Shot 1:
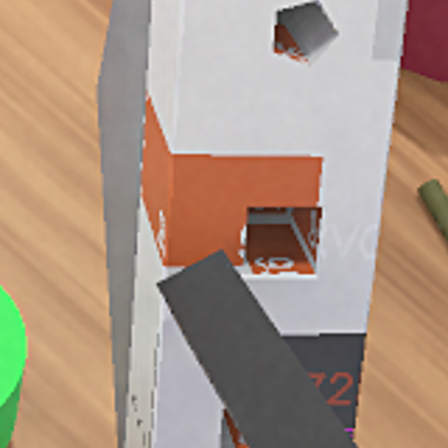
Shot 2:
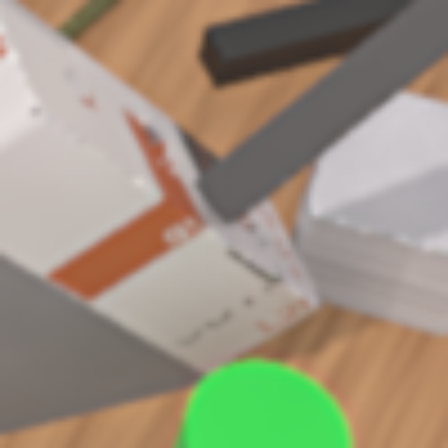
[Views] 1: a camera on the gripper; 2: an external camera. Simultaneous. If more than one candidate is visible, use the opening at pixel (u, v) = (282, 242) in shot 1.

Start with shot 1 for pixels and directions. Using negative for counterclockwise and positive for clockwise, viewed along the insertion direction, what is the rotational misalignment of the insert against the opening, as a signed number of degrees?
-27.3°
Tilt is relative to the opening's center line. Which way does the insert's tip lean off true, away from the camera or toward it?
Toward
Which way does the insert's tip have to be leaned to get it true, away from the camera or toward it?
Away
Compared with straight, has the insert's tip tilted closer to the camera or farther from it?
Closer to the camera.
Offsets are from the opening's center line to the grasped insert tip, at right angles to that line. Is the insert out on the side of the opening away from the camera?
Yes
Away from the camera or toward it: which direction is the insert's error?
Away from the camera.
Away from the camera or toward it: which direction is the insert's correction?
Toward the camera.
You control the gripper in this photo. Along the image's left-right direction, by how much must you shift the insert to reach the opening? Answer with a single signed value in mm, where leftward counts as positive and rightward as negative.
-13 mm
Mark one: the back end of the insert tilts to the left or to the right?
right
